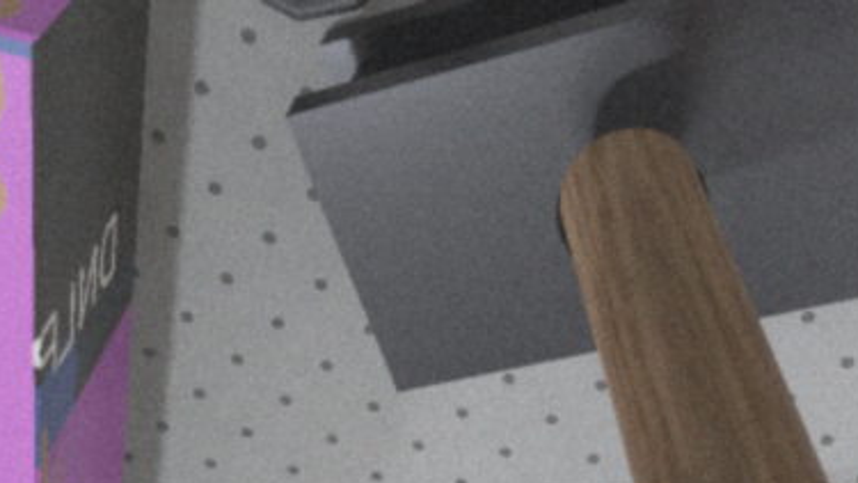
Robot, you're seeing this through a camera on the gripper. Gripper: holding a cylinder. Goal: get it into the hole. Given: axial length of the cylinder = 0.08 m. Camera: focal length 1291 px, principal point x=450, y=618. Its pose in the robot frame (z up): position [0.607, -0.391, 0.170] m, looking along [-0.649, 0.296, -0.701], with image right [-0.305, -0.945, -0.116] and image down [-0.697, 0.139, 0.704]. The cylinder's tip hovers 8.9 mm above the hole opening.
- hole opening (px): x=632, y=213
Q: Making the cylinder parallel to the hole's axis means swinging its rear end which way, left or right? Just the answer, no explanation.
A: left
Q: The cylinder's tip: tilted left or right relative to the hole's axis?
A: left
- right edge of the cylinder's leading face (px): x=673, y=180
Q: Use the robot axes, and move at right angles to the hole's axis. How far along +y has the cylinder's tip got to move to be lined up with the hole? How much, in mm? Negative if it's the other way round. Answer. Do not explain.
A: 1
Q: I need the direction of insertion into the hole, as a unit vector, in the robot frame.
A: [0.00, 0.00, -1.00]
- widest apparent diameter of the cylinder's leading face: 101 px
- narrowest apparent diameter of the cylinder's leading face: 87 px
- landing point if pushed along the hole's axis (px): x=626, y=148
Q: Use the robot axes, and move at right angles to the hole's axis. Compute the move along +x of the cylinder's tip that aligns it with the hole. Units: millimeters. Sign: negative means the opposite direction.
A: -8
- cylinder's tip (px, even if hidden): x=624, y=185
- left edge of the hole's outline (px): x=555, y=213
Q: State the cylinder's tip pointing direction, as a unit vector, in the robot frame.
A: [0.07, 0.17, -0.98]
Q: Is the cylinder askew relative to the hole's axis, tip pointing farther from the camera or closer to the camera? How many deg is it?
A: closer, 1°
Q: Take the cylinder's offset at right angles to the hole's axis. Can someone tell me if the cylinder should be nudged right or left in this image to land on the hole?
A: It should be nudged right.
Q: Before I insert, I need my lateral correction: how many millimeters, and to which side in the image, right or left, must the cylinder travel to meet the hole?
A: 1 mm, right
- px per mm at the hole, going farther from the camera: 7.9
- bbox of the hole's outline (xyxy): [556, 139, 710, 281]
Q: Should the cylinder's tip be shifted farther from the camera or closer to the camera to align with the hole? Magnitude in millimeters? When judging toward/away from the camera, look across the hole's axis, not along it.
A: farther, 8 mm
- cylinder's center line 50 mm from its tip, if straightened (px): x=611, y=470
